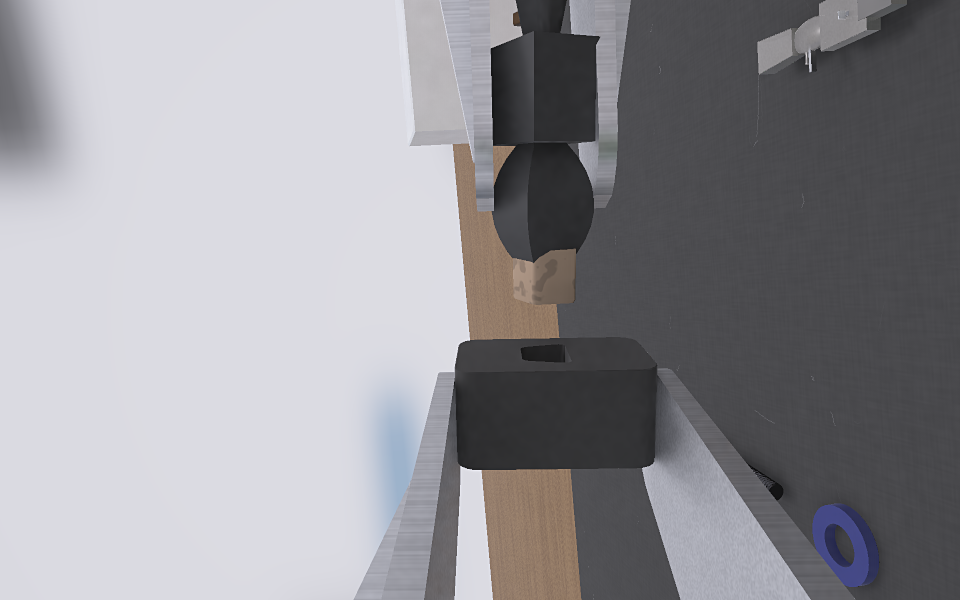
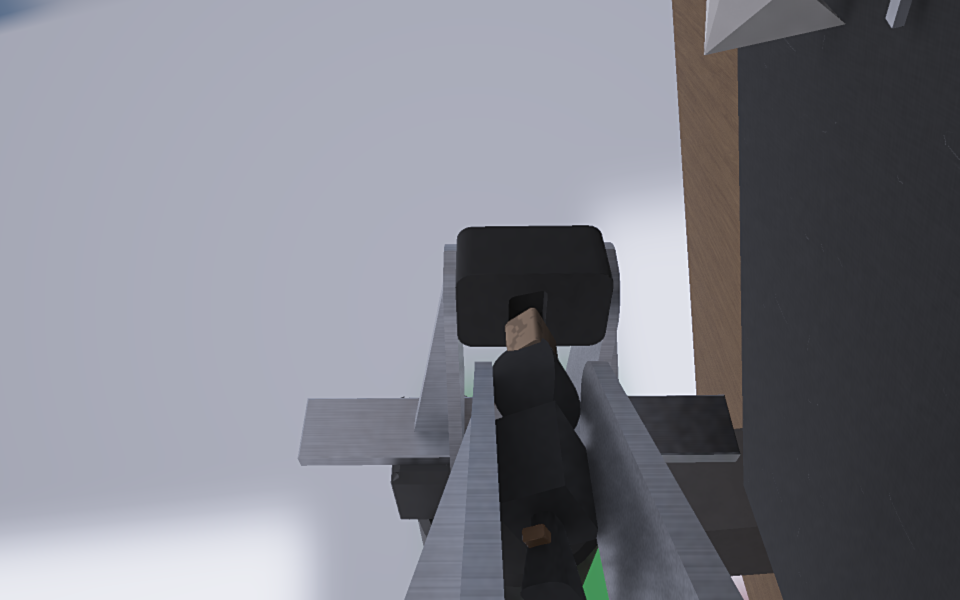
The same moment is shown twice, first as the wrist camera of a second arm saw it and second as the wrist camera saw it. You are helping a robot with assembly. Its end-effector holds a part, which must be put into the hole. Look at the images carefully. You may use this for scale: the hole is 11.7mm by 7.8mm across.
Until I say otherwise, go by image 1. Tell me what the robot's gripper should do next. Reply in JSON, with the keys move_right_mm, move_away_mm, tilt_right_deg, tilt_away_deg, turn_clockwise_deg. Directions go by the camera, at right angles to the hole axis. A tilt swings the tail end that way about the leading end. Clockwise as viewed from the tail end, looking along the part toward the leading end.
{"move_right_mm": 0.5, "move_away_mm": -3.2, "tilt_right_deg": 0, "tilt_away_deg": 0, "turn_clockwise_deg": 26}

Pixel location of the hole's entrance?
(544, 353)

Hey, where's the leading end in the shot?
(541, 299)

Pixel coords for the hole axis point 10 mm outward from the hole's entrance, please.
(544, 294)

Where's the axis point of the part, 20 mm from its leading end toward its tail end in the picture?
(541, 179)

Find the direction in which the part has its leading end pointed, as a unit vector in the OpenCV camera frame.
[0.02, 0.98, 0.19]

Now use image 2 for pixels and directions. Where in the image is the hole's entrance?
(527, 312)

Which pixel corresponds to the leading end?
(529, 330)

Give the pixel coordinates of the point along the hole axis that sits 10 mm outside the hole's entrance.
(530, 347)

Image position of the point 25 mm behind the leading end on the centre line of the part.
(539, 435)

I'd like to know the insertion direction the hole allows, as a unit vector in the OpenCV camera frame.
[0.00, -0.68, 0.74]

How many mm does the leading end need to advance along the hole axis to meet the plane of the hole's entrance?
8.6 mm

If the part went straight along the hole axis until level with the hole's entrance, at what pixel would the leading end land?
(526, 300)

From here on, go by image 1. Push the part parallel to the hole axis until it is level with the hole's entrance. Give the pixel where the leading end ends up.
(541, 348)
